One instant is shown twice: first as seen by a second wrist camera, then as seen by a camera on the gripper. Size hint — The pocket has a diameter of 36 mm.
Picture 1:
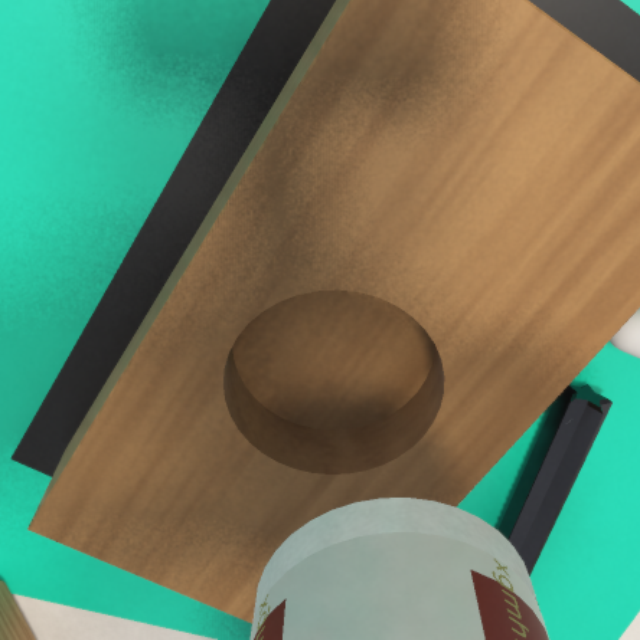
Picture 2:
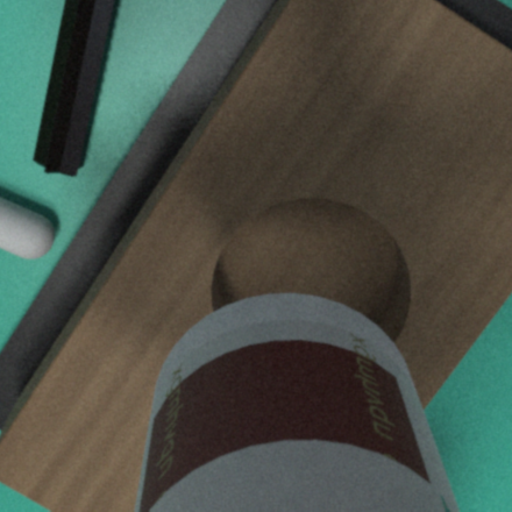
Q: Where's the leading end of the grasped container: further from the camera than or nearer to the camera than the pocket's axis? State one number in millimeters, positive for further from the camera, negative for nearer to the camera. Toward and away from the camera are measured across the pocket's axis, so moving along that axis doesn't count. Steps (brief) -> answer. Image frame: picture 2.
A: Picture 2: leading end at [283, 400], pocket at [311, 293]
Picture 1: leading end at [393, 598], pocket at [334, 388]
Let g be the gap along the axis, d the offset away from picture 2's camera, and s the offset to the right in picture 2
s ≈ -6.3 mm
In picture 2 it looks 12.3 mm out along the axis: 0.44 g + 0.9 d + 0.05 s = 12.3
In picture 1 it looks 25.3 mm out along the axis: 0.56 g - 0.82 d + 0.12 s = 25.3
Solving: g = 39.1 mm, d = -5.1 mm
Answer: -5.1

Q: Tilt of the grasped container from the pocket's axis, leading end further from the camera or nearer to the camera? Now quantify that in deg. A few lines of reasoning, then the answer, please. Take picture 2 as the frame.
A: If it were straight, the grasped container would be seen about 33° from end-on
It's seen about 37° from end-on
Its rear end leans 37 - 33 = 4° further from the camera, so its leading end points nearer to the camera
Answer: 4 deg nearer

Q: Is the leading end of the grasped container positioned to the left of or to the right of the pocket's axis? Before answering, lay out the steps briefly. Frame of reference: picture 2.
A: Leading end at [283, 400], pocket at [311, 293]
Gap along the axis ≈ 39.0 mm
Pushed straight in, it lands at [272, 271]
Its miss has a component of 35.2 px to the left
Scale that way ≈ 5.57 px/mm
Offset = 35.2 / 5.57 = 6.3 mm
Answer: Left

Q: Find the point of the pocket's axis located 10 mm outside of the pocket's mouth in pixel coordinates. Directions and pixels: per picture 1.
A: [334, 425]

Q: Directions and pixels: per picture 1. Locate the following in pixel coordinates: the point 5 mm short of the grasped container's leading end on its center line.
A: [395, 630]

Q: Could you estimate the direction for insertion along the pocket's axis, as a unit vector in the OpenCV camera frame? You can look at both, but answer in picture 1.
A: [-0.02, -0.46, 0.89]

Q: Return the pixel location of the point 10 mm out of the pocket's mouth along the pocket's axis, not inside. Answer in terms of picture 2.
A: [316, 321]

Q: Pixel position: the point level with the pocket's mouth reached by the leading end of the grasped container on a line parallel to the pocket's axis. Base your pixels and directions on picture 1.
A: [376, 408]

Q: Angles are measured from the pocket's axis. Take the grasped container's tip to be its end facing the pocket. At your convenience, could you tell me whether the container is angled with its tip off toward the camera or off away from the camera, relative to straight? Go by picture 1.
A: Away

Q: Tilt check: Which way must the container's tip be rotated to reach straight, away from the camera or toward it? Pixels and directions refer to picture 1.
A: The tip must be rotated 4° toward the camera.
